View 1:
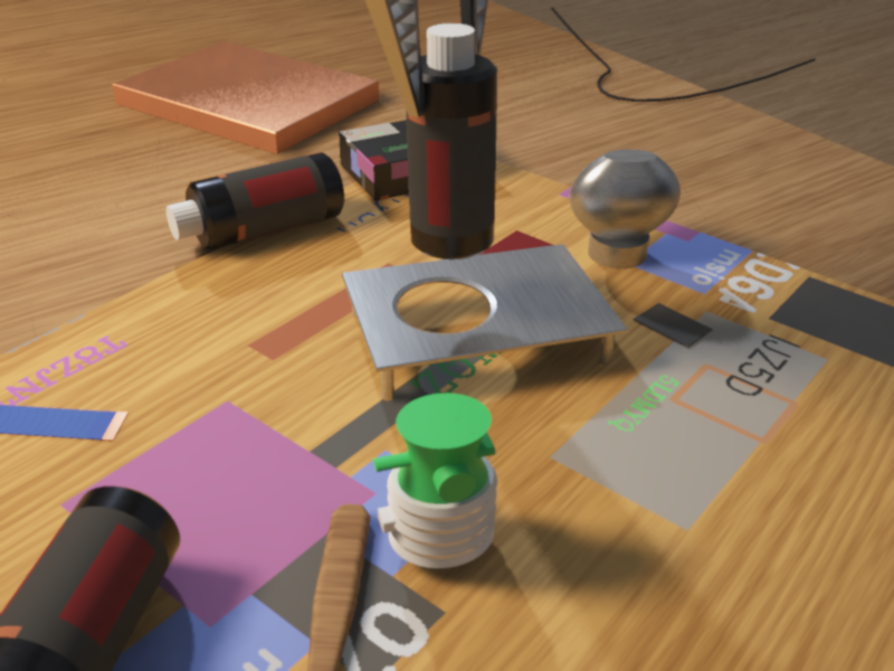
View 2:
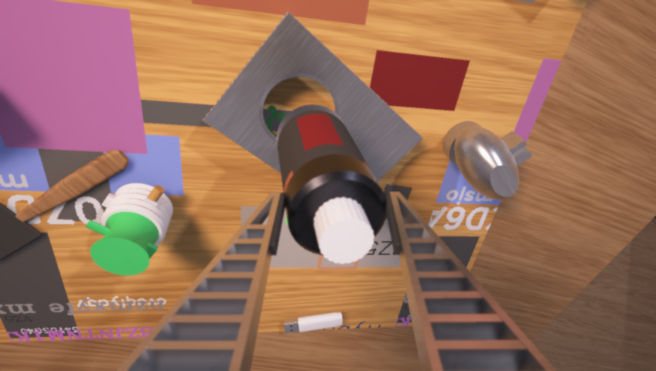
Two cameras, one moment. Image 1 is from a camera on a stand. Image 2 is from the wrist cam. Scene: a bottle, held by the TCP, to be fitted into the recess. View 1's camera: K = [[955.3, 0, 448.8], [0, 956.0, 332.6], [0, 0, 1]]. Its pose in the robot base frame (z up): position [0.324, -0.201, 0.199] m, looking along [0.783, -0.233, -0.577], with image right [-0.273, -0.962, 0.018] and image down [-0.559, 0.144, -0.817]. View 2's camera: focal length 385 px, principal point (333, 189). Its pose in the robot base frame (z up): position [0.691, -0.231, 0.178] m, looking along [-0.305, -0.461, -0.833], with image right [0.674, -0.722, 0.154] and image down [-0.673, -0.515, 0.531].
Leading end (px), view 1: (452, 242)
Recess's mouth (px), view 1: (444, 304)
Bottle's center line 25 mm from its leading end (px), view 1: (452, 184)
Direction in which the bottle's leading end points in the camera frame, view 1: [0.01, 0.84, 0.54]
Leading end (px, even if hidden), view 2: (311, 136)
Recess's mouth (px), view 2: (299, 113)
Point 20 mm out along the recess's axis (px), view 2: (302, 128)
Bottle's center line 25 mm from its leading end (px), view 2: (318, 158)
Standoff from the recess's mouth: 28.3 mm
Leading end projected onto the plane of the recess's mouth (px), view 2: (305, 115)
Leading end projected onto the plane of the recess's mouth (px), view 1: (451, 301)

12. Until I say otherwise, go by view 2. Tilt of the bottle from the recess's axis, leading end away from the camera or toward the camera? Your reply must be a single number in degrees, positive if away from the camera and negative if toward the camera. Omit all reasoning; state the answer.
2.3

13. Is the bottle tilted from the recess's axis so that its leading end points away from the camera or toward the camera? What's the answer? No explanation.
Away

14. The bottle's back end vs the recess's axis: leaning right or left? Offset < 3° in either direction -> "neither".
neither

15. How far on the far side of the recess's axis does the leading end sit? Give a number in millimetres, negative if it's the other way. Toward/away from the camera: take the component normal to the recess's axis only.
1.8

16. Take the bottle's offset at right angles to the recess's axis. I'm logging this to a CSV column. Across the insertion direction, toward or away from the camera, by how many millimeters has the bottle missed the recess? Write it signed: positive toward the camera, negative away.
-1.8

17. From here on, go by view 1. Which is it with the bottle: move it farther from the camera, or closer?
Move it closer to the camera, 2.2 mm.

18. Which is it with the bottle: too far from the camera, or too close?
Too far from the camera, 2.2 mm.
